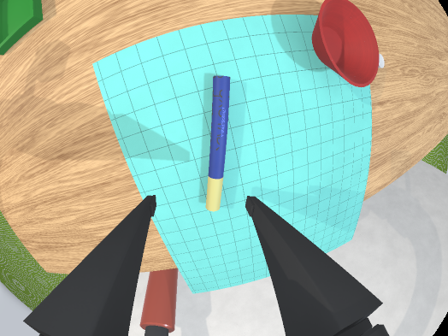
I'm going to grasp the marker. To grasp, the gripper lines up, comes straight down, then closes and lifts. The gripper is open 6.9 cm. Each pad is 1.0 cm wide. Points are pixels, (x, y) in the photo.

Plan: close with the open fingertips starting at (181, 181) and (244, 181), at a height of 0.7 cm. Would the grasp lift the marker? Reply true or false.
true
